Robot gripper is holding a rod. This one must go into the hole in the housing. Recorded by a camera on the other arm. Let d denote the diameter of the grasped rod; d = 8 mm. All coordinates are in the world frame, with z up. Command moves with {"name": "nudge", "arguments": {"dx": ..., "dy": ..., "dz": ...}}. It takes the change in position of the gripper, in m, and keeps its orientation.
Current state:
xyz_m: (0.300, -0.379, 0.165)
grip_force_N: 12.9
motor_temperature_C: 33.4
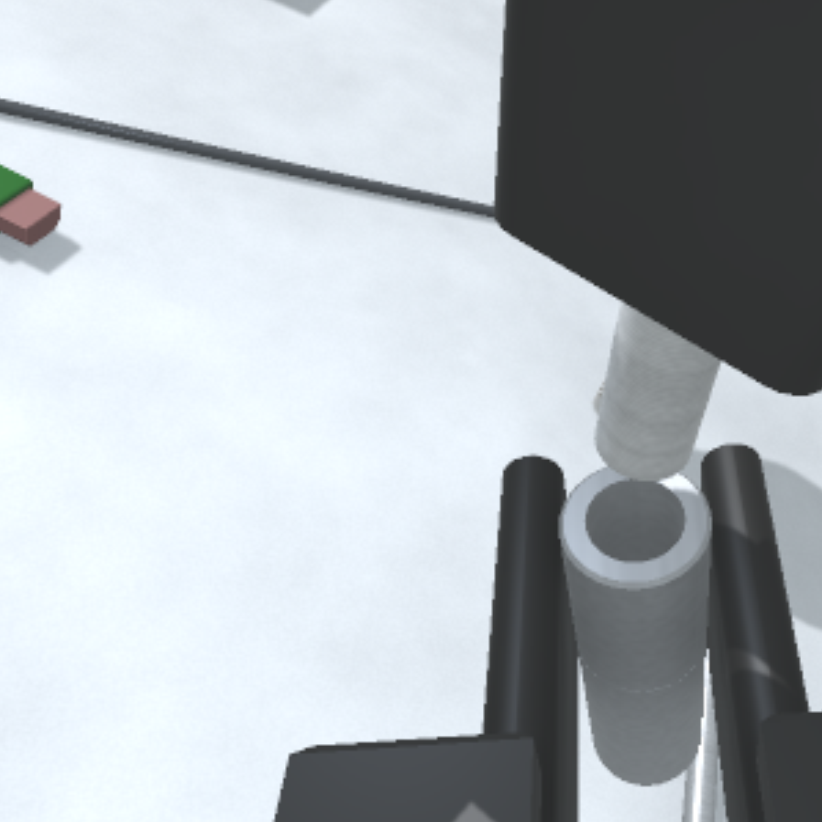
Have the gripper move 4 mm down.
{"name": "nudge", "arguments": {"dx": 0.000, "dy": 0.000, "dz": -0.004}}
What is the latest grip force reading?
12.9 N
